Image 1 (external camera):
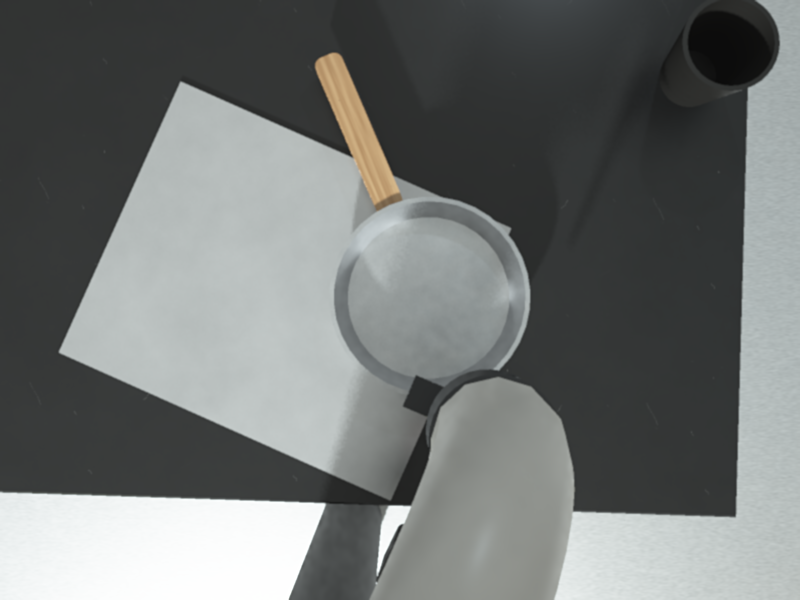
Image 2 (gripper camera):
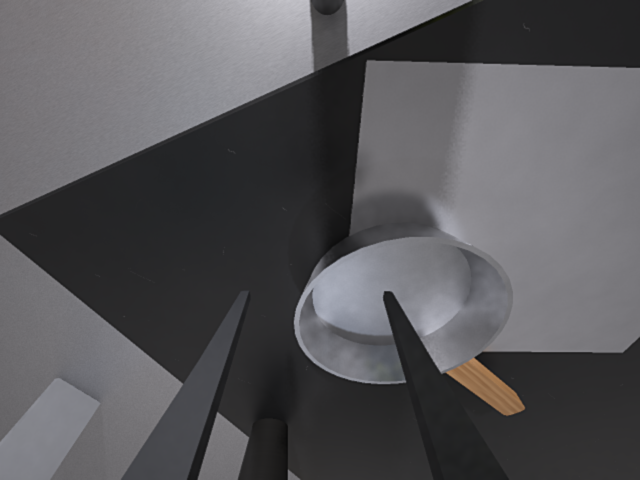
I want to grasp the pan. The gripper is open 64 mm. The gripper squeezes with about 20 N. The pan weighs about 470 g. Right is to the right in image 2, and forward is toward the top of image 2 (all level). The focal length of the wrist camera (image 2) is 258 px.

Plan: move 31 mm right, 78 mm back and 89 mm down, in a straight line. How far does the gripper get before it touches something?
About 72 mm

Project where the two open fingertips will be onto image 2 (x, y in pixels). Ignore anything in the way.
[316, 286] and [385, 286]

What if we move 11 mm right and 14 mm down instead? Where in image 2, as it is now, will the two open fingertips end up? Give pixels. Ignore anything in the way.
[276, 274] and [397, 275]

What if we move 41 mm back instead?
[260, 346] and [373, 346]

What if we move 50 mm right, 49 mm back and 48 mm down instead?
[341, 296] and [428, 297]

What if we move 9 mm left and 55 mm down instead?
[254, 234] and [351, 235]
